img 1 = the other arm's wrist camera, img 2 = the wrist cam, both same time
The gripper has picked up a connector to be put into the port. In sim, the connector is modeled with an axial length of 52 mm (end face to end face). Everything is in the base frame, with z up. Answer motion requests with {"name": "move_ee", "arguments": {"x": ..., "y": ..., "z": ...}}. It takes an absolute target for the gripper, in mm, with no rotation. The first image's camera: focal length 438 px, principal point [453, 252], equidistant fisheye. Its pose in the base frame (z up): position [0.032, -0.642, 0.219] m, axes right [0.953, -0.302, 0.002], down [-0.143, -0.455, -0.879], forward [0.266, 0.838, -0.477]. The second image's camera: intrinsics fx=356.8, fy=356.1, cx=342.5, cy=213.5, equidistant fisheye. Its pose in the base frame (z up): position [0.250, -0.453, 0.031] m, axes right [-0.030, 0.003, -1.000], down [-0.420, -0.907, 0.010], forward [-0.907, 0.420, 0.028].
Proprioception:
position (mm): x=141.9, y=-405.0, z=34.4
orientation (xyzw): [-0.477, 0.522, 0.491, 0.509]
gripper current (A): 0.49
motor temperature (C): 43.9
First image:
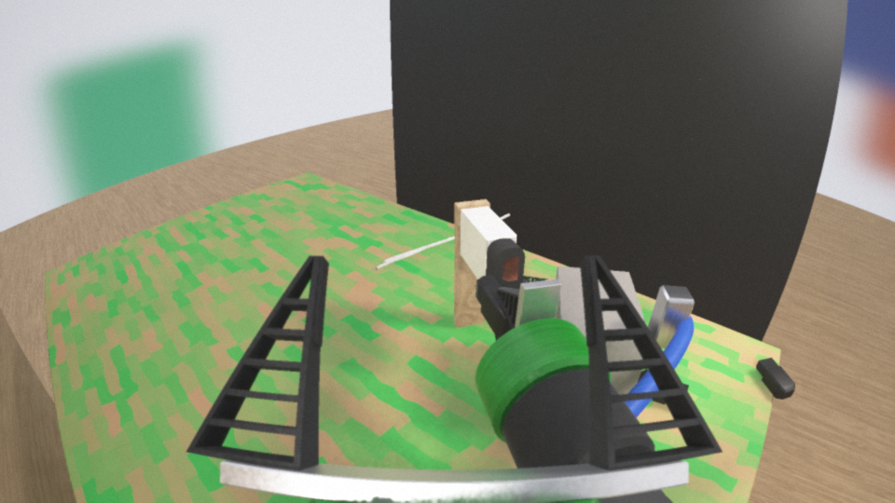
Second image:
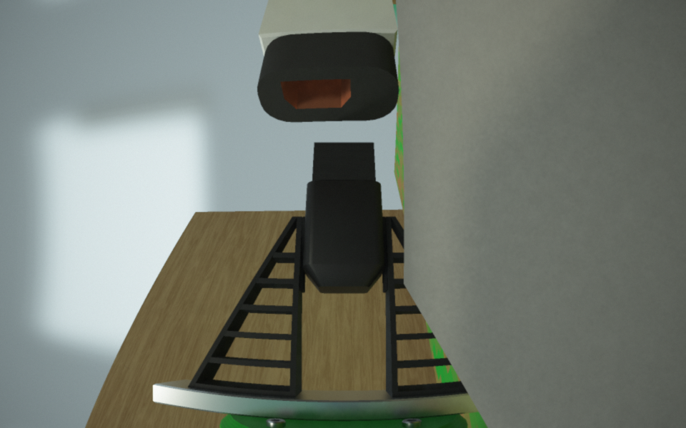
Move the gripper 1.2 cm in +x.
{"name": "move_ee", "arguments": {"x": 153.9, "y": -405.0, "z": 34.4}}
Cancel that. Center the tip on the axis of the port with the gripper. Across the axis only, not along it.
{"name": "move_ee", "arguments": {"x": 167.0, "y": -405.0, "z": 42.5}}
